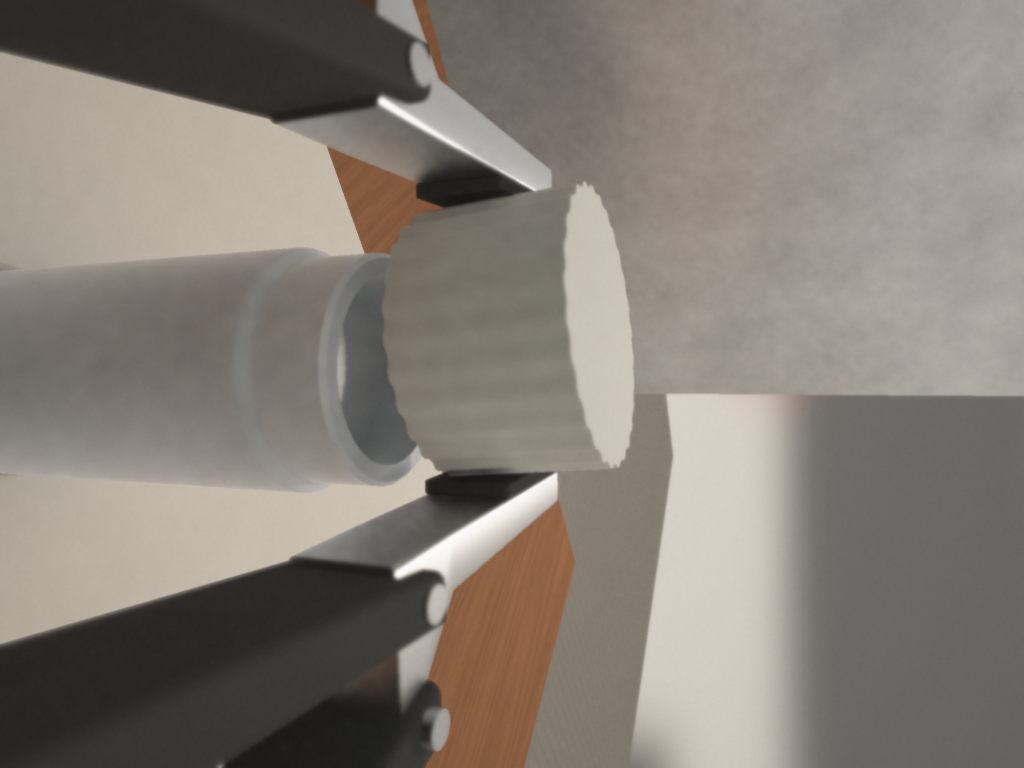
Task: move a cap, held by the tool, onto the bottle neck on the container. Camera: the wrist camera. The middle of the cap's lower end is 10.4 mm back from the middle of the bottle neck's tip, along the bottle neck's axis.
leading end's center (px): (451, 344)
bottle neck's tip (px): (393, 369)
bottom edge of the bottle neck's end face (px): (395, 480)
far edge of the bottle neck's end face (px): (442, 367)
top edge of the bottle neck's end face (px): (390, 258)
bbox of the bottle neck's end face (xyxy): [326, 258, 442, 481]
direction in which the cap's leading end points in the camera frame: [-0.94, 0.09, 0.34]
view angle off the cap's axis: 65 degrees
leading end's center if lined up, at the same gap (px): (445, 369)
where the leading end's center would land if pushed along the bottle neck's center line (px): (399, 345)
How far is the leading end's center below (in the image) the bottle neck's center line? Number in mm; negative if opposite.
-4.4
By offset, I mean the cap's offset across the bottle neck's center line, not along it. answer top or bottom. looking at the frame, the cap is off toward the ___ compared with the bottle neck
top
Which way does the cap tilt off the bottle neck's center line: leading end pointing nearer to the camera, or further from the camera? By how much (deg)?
0 degrees
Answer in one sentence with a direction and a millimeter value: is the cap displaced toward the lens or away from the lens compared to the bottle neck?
It is displaced 2.6 mm away from the lens.
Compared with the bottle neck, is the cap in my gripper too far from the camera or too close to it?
It's too far from the camera.
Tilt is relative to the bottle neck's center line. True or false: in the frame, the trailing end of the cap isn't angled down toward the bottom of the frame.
True
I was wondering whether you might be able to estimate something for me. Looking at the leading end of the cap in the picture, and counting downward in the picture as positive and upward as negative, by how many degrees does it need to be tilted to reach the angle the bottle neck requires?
-5°
